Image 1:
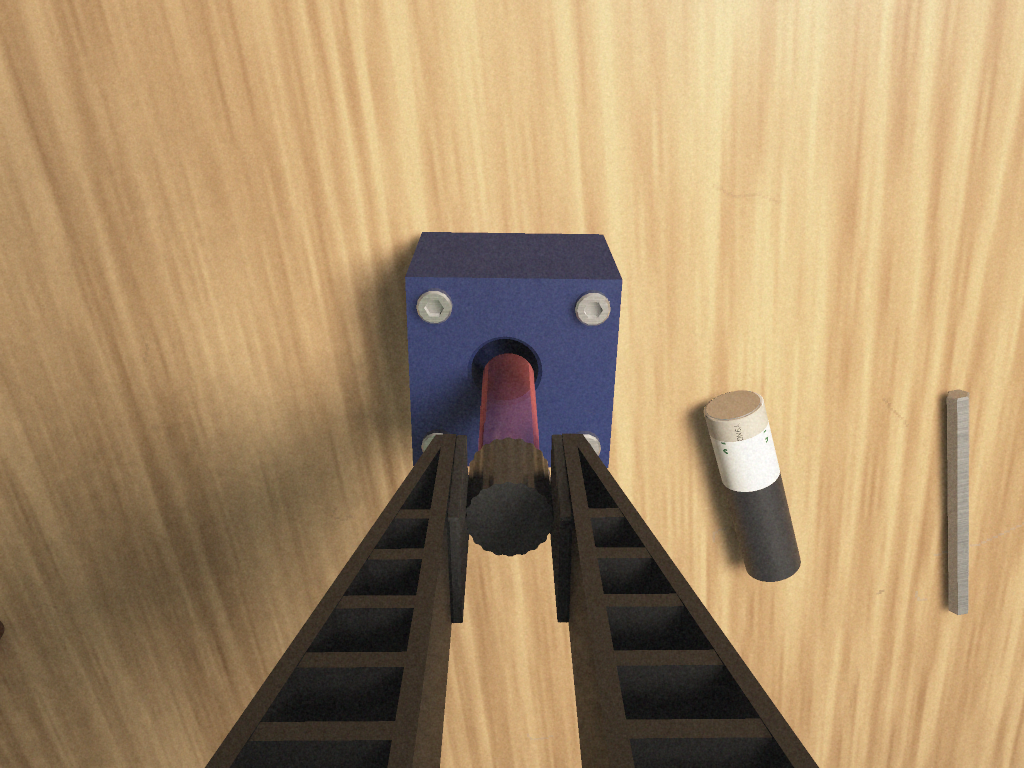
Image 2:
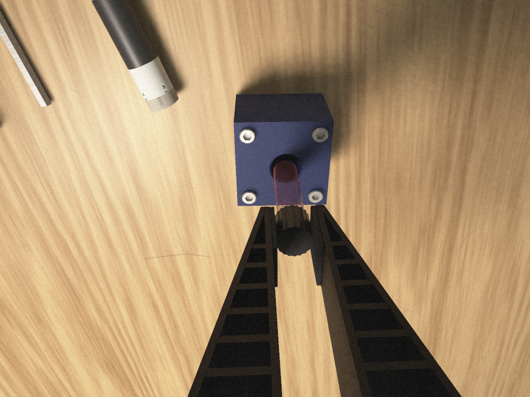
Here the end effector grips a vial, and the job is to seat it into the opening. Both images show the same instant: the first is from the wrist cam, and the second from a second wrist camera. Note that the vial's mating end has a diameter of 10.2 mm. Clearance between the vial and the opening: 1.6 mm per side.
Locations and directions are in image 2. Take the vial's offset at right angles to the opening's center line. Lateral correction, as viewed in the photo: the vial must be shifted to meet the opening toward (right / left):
Right

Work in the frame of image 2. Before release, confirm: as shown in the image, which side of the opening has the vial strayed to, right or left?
Left

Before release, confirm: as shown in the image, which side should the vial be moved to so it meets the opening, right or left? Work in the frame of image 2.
Right
